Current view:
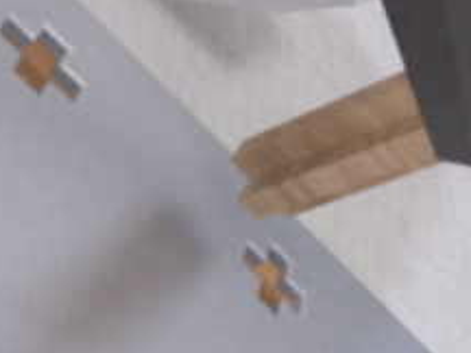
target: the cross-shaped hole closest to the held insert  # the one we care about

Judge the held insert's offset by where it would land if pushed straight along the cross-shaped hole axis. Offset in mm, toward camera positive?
1.1 mm
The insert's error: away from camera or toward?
Toward the camera.
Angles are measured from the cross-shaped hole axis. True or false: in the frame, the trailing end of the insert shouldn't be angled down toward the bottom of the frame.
True
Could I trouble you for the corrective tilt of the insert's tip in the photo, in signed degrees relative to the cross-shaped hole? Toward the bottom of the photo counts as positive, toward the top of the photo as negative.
+8°
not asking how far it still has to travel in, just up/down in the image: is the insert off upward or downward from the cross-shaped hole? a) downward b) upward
b
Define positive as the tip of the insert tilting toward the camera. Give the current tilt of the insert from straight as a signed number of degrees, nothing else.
-19
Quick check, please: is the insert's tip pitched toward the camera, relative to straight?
No
